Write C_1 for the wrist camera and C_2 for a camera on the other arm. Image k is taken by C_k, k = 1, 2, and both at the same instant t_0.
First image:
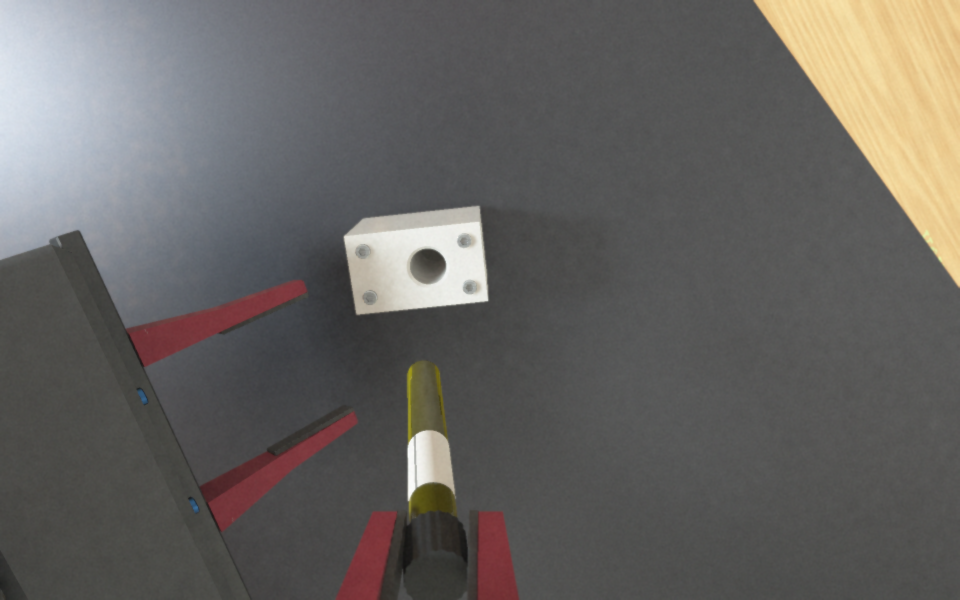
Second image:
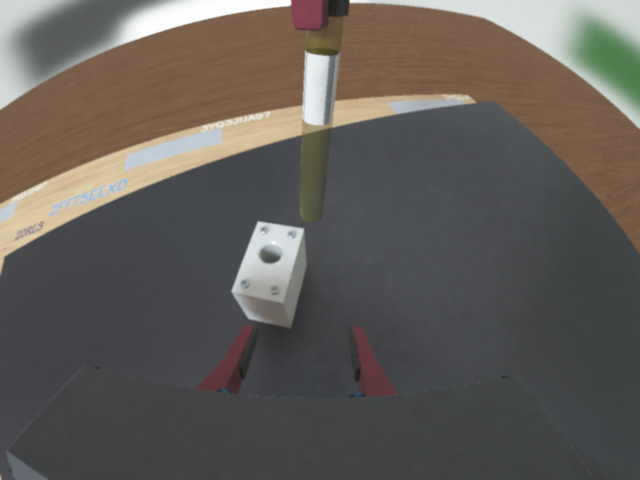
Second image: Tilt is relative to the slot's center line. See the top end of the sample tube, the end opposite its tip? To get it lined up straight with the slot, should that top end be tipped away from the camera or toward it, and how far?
Toward the camera, 4 degrees.

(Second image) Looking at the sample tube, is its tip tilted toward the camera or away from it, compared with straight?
toward

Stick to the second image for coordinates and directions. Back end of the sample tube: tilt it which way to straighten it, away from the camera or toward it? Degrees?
Toward the camera, 4°

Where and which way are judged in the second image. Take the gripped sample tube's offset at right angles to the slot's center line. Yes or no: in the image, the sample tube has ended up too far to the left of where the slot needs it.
No

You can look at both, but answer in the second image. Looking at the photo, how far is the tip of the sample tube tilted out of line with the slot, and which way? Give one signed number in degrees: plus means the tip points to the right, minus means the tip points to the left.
-5°

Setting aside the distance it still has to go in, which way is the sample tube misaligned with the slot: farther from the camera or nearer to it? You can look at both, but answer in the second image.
Nearer
